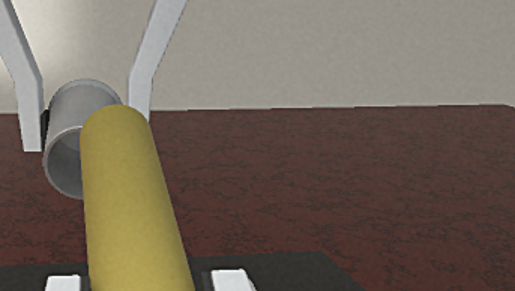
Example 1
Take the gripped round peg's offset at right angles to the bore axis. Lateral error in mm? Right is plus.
11.9 mm
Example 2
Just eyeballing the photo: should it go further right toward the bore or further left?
It should go further left.
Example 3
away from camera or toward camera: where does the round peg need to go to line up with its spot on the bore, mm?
away from camera, 17.9 mm
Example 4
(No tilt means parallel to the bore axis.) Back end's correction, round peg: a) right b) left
b
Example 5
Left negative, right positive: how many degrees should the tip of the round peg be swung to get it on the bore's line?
3.9°
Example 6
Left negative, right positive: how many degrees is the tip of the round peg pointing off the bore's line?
-3.9°
